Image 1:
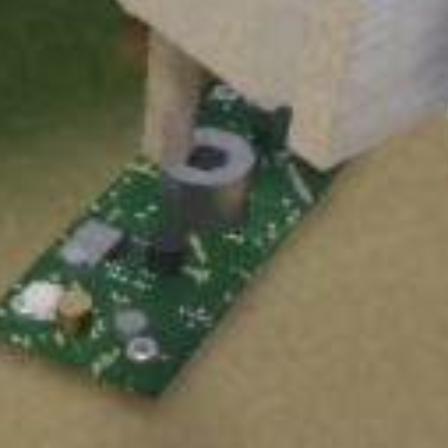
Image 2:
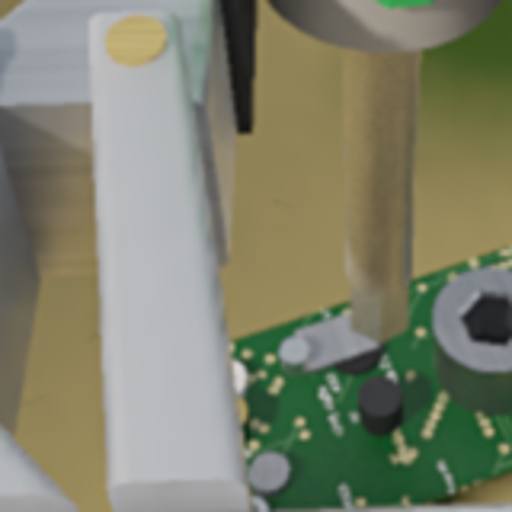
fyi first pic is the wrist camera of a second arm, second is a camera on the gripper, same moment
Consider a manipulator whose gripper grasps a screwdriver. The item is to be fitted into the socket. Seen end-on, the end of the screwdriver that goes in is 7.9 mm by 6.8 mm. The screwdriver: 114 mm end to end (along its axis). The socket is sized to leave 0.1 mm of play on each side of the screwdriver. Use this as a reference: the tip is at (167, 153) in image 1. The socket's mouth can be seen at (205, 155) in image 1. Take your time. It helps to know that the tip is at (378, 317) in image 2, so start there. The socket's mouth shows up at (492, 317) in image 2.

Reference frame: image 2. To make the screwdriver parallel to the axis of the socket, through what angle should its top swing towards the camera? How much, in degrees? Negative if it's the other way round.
0
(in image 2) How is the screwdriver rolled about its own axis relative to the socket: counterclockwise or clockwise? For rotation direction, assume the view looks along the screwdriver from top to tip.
Clockwise
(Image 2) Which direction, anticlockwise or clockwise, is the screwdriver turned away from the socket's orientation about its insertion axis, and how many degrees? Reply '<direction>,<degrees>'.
clockwise,18
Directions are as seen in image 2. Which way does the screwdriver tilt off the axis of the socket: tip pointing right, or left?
Left
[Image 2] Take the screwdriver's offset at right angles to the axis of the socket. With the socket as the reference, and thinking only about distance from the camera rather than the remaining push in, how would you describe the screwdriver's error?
Closer to the camera than the target
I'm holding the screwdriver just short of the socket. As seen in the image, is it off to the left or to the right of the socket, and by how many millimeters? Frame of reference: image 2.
To the left, 14.4 mm
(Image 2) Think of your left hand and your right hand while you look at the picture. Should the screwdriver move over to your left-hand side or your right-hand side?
It should move over to the right-hand side.
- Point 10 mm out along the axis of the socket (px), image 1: (208, 103)
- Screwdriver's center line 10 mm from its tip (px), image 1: (172, 97)
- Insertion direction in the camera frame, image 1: [-0.01, 0.82, 0.57]
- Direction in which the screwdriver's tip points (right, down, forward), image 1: [-0.05, 0.83, 0.55]
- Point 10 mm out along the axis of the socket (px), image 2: (493, 271)
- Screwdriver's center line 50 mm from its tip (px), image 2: (382, 35)
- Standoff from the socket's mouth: 10.5 mm
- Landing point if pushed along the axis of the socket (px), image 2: (381, 365)
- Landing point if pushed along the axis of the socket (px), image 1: (165, 209)
